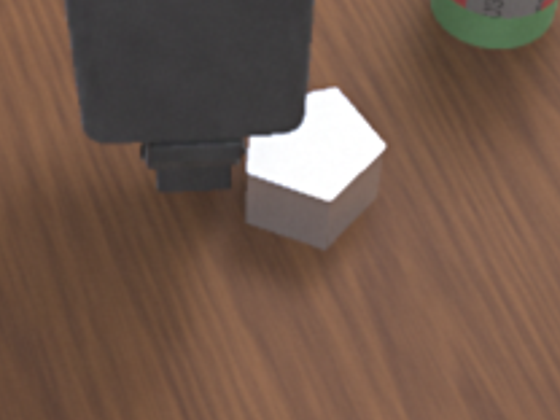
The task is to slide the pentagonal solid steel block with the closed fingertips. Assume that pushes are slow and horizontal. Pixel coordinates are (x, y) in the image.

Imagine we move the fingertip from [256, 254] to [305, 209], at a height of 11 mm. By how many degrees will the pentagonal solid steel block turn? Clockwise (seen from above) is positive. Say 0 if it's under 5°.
-27
